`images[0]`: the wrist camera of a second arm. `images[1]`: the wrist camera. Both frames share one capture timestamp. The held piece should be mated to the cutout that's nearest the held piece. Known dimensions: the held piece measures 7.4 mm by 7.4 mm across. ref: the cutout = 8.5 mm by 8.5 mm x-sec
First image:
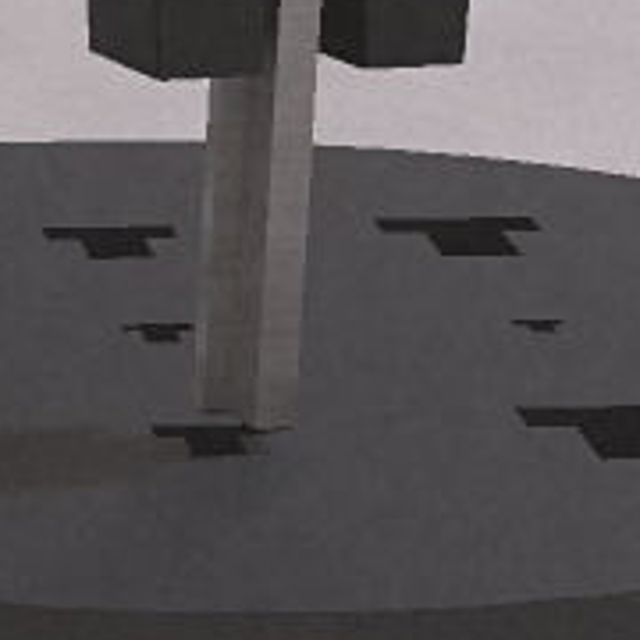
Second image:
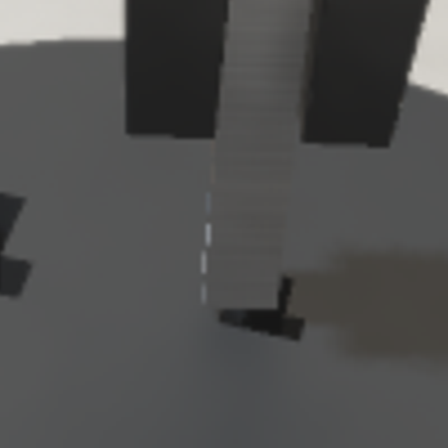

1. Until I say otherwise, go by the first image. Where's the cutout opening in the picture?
x=213, y=440
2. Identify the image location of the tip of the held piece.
x=255, y=419
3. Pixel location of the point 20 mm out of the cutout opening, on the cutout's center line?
x=220, y=177
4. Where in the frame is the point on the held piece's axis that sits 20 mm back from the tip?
x=271, y=156
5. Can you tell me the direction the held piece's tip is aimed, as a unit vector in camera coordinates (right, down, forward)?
[-0.03, 0.93, 0.37]
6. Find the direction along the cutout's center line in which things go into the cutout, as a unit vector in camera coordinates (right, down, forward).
[0.00, 0.93, 0.38]
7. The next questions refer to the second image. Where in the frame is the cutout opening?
x=266, y=302
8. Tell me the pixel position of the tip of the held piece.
x=238, y=285
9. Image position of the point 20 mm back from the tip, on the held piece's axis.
x=251, y=137
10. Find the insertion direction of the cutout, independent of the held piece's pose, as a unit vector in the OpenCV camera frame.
[-0.05, 0.78, 0.63]
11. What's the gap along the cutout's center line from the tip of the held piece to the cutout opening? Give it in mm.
1.5 mm
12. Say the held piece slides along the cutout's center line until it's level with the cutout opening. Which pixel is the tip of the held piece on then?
x=236, y=295
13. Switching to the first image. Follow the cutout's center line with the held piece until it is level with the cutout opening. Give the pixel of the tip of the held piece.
x=255, y=439
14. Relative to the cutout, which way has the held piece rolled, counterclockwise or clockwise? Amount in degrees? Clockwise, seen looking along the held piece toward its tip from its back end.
14° counterclockwise
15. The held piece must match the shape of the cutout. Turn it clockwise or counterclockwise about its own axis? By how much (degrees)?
14° clockwise
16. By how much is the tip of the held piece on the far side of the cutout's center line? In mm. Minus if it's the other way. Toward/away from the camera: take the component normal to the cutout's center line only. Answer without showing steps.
0.4
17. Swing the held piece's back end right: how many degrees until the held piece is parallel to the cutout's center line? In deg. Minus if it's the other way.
-2
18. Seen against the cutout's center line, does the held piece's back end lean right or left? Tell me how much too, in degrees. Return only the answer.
2° right
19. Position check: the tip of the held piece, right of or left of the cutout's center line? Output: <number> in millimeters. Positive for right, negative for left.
3.1
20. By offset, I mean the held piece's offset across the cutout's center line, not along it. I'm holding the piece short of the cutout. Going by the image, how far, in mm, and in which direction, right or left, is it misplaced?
3.1 mm, right
